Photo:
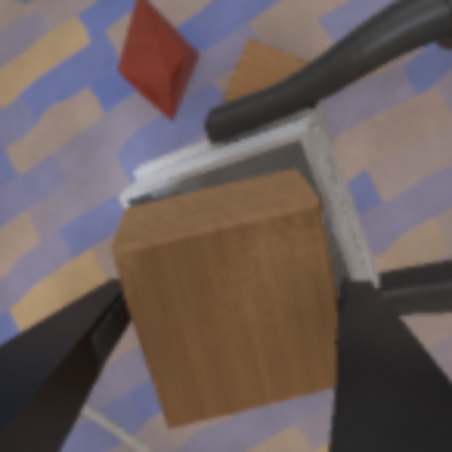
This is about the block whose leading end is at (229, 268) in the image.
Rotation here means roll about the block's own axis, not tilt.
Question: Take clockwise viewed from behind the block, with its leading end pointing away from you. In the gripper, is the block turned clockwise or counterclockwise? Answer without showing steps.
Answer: counterclockwise
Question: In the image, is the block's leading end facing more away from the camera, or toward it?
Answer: away
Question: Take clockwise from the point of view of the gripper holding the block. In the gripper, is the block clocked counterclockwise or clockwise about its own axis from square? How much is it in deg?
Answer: counterclockwise, 9.2 deg
